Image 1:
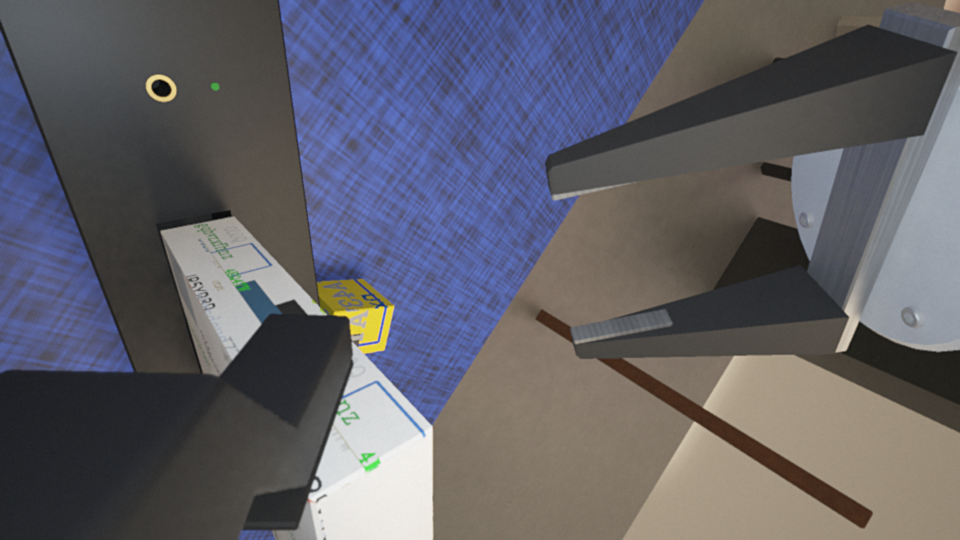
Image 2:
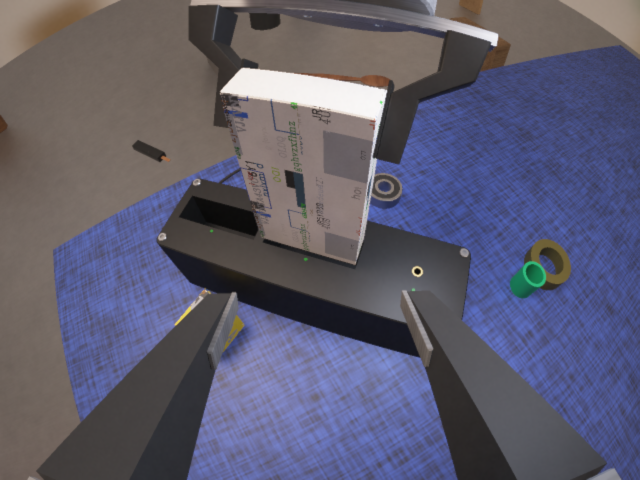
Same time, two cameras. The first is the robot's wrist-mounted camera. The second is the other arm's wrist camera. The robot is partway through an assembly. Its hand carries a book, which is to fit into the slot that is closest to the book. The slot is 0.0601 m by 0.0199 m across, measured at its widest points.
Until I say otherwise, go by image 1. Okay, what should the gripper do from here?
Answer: It's lined up and straight, so guide it straight in.
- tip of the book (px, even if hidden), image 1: (220, 307)
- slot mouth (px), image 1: (216, 301)
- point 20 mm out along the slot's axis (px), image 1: (234, 330)
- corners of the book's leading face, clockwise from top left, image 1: (162, 230), (231, 217), (264, 367), (209, 389)
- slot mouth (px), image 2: (312, 242)
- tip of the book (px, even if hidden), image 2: (312, 238)
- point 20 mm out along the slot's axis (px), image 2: (311, 224)
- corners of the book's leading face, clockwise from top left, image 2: (273, 214), (363, 238), (354, 264), (262, 237)
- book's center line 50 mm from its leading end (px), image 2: (308, 184)
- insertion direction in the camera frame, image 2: [0.03, 0.51, 0.86]
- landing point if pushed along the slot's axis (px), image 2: (312, 242)
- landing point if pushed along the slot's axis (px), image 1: (216, 301)
